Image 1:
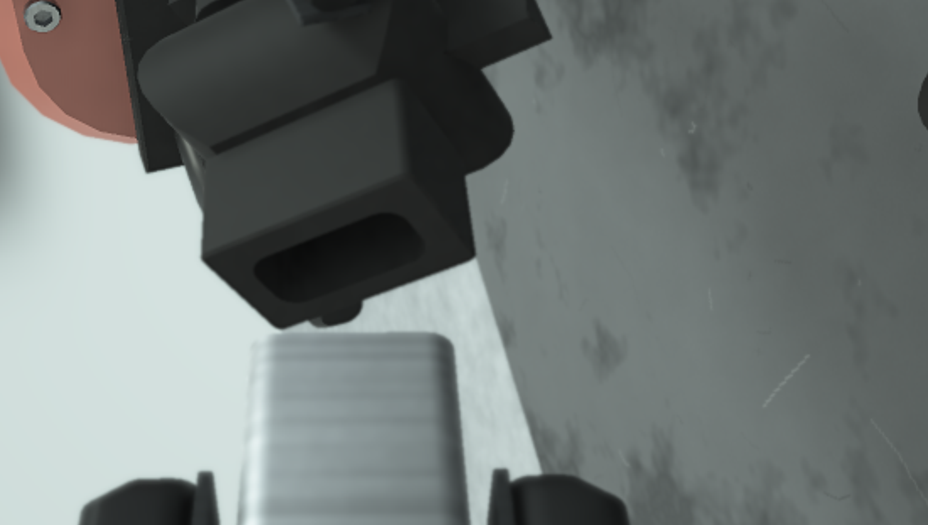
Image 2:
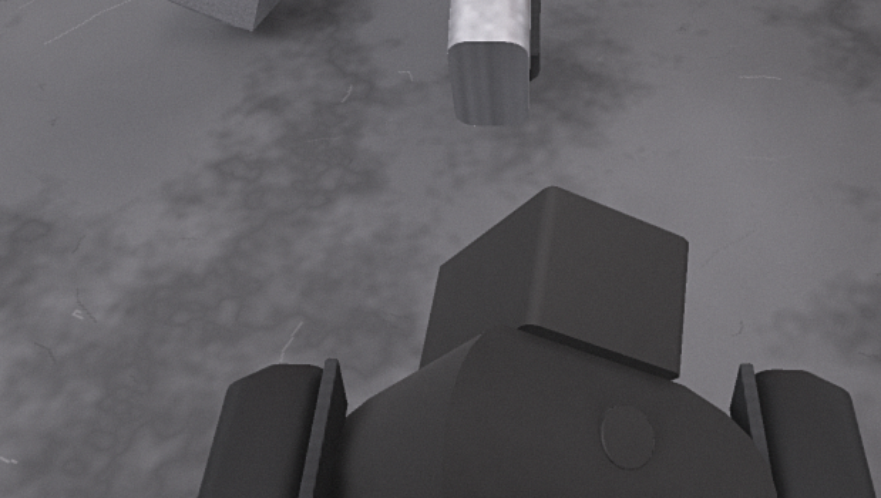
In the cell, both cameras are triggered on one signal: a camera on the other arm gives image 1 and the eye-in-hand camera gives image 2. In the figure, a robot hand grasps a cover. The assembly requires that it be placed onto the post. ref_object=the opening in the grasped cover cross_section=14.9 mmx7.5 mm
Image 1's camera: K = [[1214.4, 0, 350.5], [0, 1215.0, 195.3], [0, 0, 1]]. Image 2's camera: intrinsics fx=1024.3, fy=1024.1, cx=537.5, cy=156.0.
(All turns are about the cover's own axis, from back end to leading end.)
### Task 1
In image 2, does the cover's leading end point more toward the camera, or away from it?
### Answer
away

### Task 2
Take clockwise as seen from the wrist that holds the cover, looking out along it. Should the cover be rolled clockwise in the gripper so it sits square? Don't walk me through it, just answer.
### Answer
no

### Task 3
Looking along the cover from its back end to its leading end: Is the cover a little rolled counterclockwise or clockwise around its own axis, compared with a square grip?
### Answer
clockwise

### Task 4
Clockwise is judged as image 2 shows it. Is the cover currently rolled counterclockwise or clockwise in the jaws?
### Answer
clockwise

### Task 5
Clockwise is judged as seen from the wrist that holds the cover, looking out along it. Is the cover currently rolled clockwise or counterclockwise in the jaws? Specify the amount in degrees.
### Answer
clockwise, 29°
